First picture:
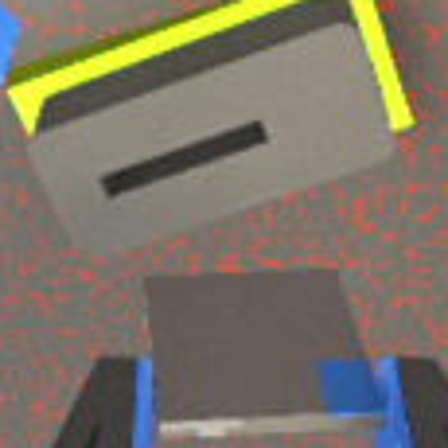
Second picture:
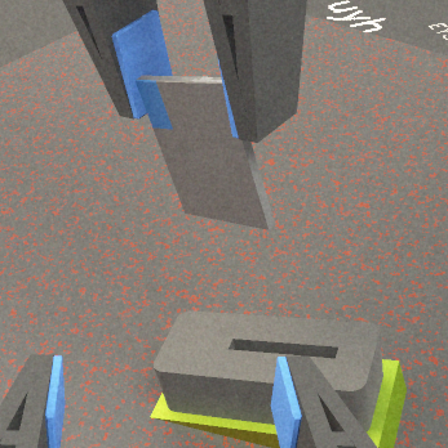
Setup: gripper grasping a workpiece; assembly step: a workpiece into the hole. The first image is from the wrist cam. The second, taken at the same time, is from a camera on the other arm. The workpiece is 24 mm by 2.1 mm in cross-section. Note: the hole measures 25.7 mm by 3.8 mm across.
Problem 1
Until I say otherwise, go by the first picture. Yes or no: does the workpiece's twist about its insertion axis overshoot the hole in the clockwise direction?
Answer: Yes
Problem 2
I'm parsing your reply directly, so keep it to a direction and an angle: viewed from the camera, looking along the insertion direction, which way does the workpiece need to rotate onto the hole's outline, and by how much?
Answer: counterclockwise 21.8°
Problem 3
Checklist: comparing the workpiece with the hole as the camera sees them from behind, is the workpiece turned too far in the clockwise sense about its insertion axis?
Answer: Yes
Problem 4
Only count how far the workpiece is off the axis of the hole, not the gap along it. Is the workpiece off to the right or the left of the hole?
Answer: It's off to the right.
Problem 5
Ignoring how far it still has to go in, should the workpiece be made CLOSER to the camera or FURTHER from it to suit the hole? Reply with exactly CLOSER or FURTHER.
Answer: FURTHER
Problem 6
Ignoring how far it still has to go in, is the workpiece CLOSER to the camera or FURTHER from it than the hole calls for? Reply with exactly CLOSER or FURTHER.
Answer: CLOSER
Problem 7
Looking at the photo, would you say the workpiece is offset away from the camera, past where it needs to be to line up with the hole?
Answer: No
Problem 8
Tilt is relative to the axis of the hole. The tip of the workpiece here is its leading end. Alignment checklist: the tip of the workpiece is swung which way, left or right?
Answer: left
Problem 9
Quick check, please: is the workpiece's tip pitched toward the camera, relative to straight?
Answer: No
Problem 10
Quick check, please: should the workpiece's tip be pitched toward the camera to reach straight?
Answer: Yes
